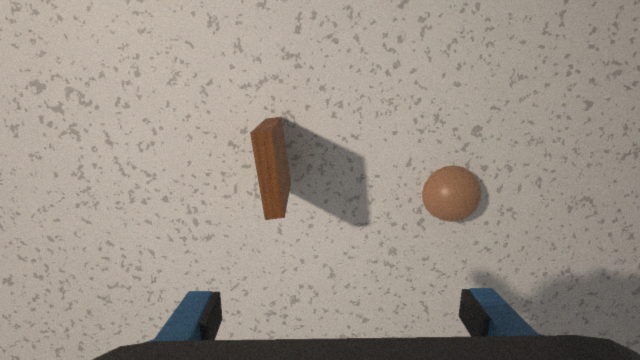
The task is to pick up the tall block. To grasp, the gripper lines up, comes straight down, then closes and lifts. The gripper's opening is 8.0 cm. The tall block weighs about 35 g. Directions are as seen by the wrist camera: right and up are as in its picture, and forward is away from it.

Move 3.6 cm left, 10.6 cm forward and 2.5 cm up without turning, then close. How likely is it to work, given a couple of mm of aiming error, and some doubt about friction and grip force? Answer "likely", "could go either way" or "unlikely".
unlikely

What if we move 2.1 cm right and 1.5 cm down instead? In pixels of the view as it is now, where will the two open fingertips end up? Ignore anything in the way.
(283, 349) and (520, 345)

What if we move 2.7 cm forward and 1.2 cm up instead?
(239, 252) and (434, 251)

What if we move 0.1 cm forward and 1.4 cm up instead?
(222, 263) and (458, 261)
